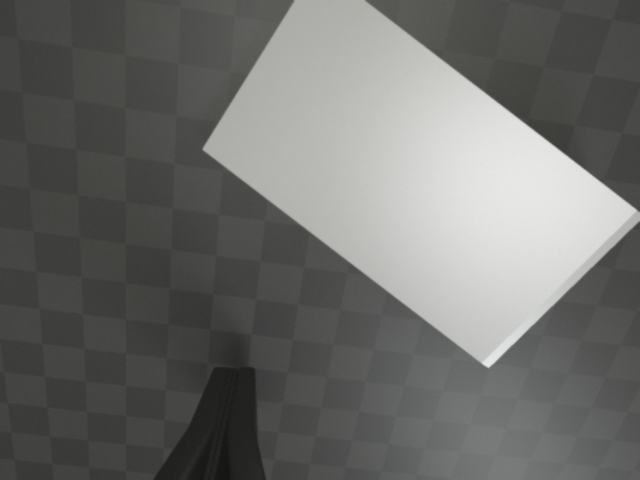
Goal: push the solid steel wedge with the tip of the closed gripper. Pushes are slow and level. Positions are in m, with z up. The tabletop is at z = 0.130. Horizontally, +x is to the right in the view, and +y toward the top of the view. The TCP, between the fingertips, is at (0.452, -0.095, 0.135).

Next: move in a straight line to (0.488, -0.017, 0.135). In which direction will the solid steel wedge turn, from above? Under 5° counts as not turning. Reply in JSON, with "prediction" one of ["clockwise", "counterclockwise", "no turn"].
{"prediction": "clockwise"}
